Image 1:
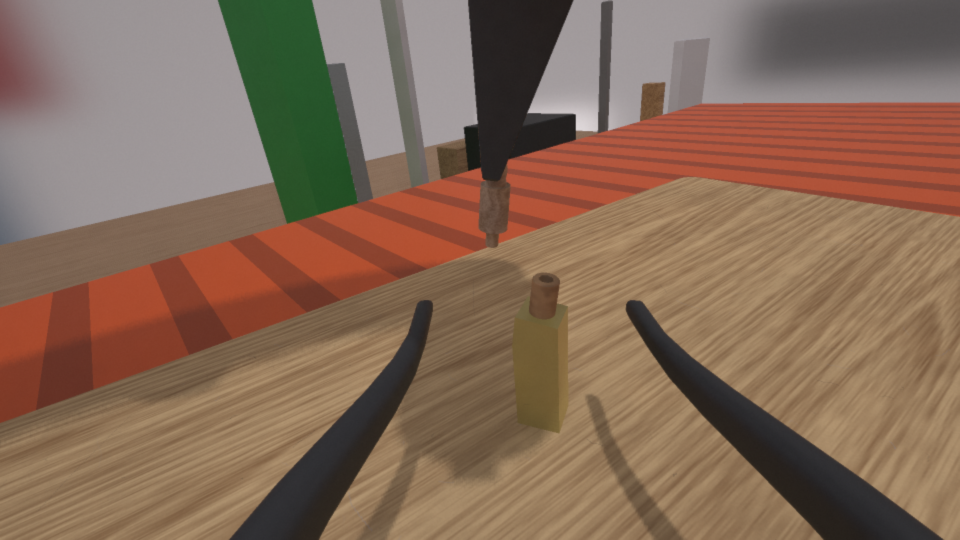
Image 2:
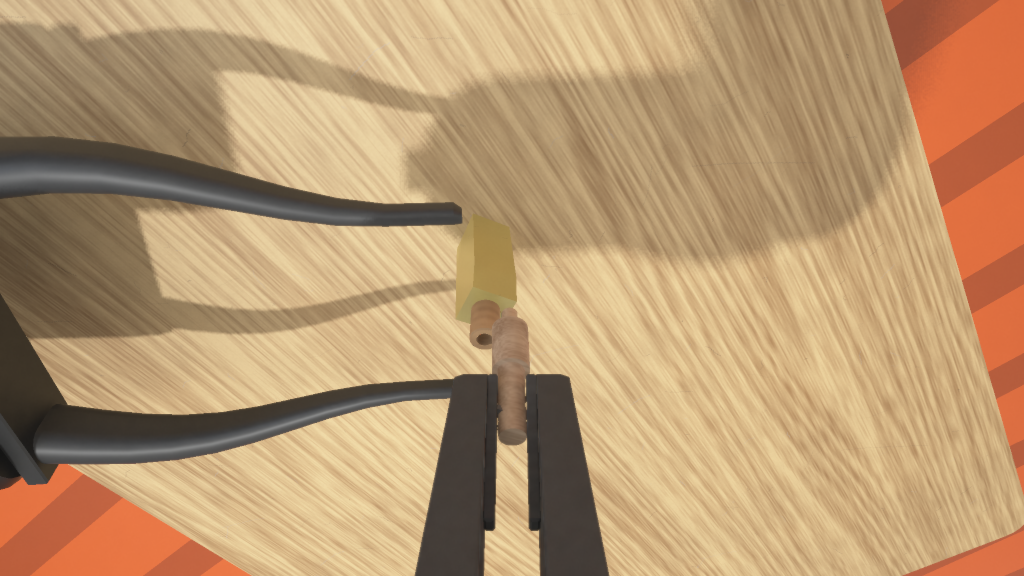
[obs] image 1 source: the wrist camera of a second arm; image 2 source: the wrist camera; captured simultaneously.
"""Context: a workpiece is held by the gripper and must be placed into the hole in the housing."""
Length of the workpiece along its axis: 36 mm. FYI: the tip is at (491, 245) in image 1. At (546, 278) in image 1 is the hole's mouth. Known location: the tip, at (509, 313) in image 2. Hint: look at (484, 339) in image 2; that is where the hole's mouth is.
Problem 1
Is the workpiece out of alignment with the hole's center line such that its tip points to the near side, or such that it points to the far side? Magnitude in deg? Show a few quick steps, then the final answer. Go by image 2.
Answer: If it were straight, the workpiece would be seen about 42° from end-on
It's seen about 43° from end-on
Its tail end leans 43 - 42 = 1° to the far side, so its tip points to the near side
Answer: near side, 1°
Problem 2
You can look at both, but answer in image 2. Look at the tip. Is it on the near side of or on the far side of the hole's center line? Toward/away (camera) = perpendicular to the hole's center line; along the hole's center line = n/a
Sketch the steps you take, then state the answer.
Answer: Image 2: tip at (509, 313), hole at (484, 339)
Image 1: tip at (491, 245), hole at (546, 278)
Let g be the gap along the axis, d the offset away from image 2's camera, and s the offset to the right in image 2
s ≈ 6.2 mm
In image 2 it looks -6.6 mm out along the axis: 0.7 g + 0.71 d - 0.02 s = -6.6
In image 1 it looks -17.3 mm across the axis (right is positive): 0.98 d - 0.19 s = -17.3
Solving: g = 7.4 mm, d = -16.5 mm
Answer: near side
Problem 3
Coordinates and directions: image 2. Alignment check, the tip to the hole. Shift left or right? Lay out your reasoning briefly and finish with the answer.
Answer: Tip at (509, 313), hole at (484, 339)
Gap along the axis ≈ 7.4 mm
Pushed straight in, it lands at (509, 293)
Its miss has a component of 23.9 px right
Scale that way ≈ 3.84 px/mm
Offset = 23.9 / 3.84 = 6.2 mm
Answer: left
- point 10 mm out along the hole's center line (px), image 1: (550, 248)
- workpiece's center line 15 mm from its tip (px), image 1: (494, 197)
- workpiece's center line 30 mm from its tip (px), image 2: (512, 412)
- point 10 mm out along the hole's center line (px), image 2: (483, 367)
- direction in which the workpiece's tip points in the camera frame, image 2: [-0.02, -0.64, 0.76]
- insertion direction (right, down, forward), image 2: [-0.01, -0.64, 0.77]
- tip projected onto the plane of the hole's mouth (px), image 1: (490, 266)
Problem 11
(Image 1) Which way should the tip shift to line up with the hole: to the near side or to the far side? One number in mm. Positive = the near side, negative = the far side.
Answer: 4.3
